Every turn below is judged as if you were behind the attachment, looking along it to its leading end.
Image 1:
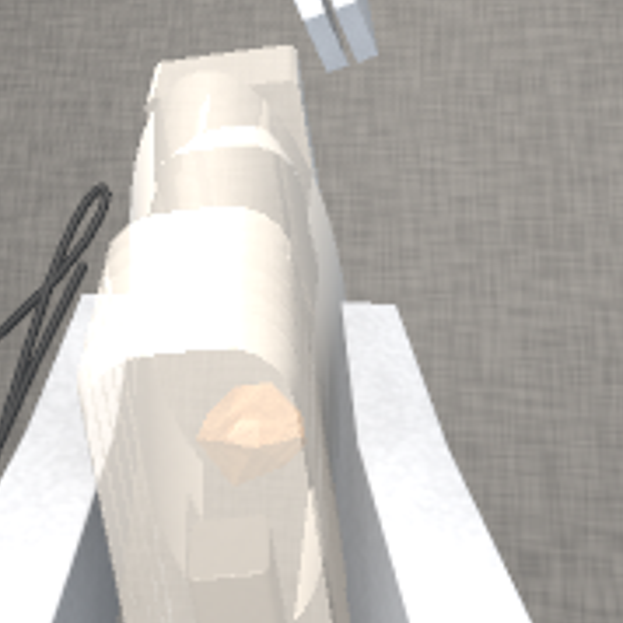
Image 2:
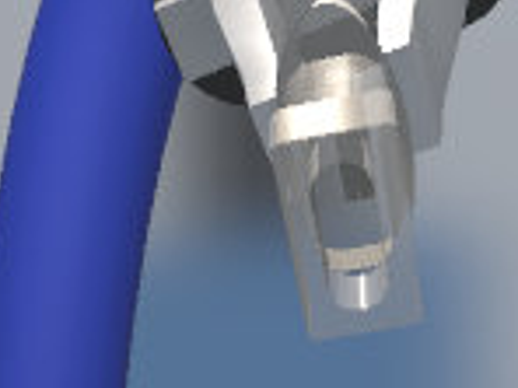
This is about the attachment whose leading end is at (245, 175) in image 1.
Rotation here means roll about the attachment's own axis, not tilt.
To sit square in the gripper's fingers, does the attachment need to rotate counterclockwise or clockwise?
clockwise
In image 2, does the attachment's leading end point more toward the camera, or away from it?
toward
